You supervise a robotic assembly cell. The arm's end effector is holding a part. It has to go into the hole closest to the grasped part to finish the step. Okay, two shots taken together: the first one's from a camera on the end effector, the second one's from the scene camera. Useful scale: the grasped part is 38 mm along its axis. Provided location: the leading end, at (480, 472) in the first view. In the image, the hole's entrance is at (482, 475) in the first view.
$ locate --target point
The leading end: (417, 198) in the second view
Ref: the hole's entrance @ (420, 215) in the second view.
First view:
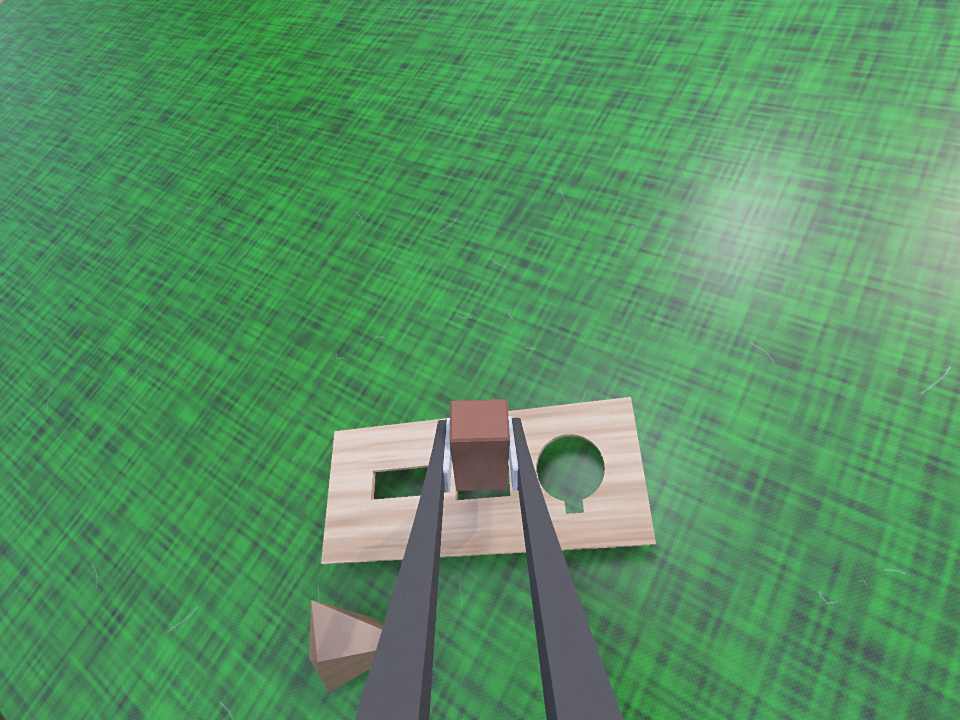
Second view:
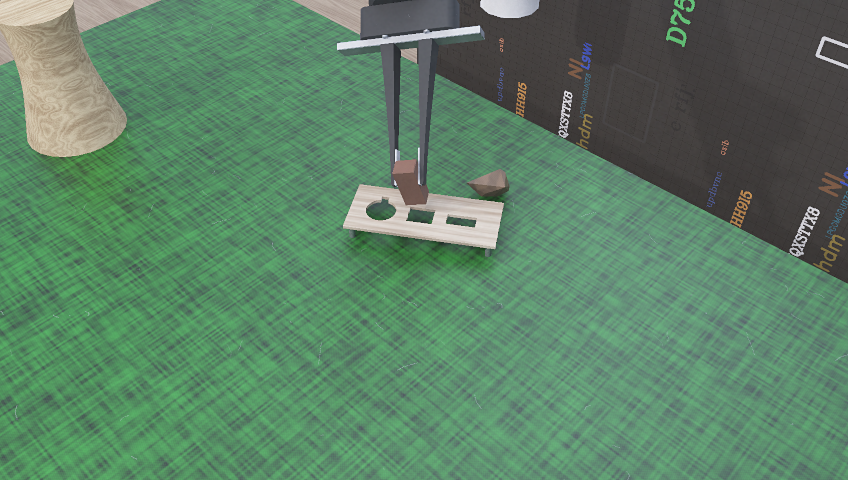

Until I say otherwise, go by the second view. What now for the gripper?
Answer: Tilt the part's back end 15.1° right and 5.9° away from the camera, pivoting on its leading end. Move the part 2.4 mm right and 3.3 mm toward the camera. Then slide it straight in.
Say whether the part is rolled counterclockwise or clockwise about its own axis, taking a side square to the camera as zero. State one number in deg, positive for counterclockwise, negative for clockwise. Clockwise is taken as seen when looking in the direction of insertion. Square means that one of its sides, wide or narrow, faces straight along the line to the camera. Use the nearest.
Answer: -26.0
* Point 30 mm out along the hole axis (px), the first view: (459, 452)
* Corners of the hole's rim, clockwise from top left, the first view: (455, 455), (507, 450), (510, 496), (455, 500)
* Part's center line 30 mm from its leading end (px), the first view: (479, 431)
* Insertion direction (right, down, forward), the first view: [0.25, 0.44, 0.86]
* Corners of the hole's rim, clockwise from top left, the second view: (410, 206), (435, 210), (431, 224), (405, 220)
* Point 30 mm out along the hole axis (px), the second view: (420, 186)
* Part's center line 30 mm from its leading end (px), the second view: (407, 172)
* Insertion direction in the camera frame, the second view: [0.00, 0.72, 0.69]
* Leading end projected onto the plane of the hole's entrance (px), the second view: (417, 212)
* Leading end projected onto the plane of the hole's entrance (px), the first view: (490, 481)
